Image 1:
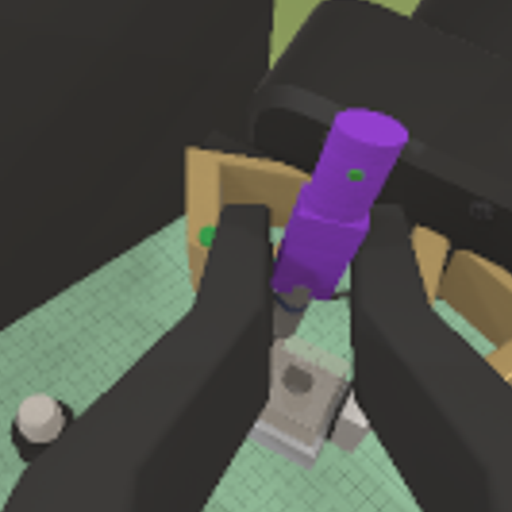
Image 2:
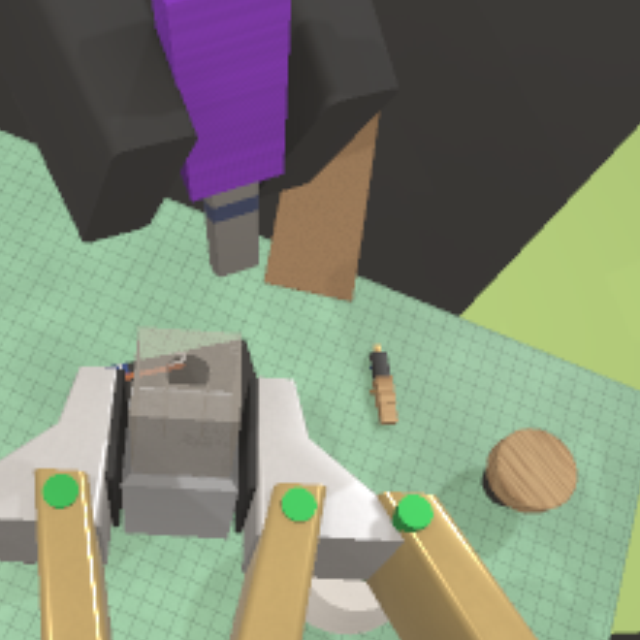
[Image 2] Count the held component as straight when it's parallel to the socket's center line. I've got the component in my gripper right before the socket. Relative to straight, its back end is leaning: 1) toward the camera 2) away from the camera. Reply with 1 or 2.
1
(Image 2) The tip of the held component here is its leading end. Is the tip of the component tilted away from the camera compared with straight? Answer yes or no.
yes
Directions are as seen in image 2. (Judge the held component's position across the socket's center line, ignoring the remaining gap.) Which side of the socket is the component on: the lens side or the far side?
the lens side
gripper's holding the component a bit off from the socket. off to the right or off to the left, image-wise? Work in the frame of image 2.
to the right
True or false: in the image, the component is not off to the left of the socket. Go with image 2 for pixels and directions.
True
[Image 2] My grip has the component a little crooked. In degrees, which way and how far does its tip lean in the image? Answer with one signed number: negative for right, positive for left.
-6°
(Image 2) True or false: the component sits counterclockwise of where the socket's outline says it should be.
True.
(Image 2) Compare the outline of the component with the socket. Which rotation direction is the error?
Counterclockwise
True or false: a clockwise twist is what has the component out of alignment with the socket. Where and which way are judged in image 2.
False
